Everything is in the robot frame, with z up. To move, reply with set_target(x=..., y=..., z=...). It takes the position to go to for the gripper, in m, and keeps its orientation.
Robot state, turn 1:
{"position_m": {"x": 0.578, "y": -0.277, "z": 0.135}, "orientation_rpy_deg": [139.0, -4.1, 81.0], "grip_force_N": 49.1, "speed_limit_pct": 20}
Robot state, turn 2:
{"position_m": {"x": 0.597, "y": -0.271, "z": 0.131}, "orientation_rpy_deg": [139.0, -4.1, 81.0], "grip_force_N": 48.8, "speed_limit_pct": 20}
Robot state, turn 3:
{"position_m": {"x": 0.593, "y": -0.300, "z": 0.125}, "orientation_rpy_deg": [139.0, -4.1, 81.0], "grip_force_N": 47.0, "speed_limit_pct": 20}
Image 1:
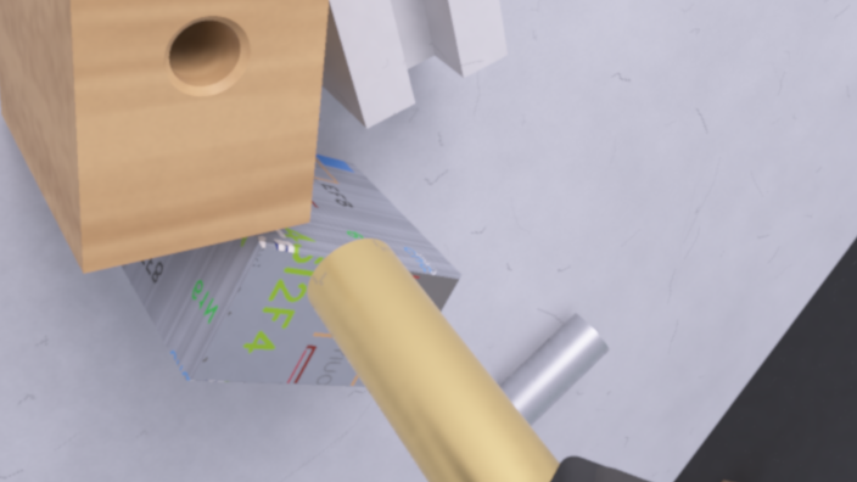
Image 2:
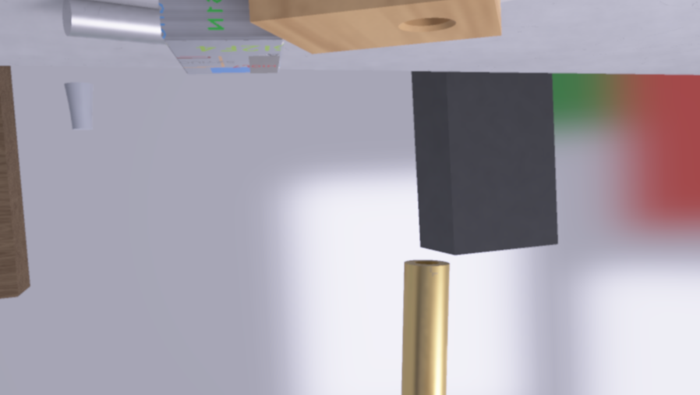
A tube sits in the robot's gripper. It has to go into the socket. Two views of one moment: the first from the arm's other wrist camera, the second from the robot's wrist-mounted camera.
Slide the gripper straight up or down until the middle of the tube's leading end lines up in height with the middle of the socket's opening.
set_target(x=0.593, y=-0.300, z=0.081)
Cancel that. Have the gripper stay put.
set_target(x=0.593, y=-0.300, z=0.125)
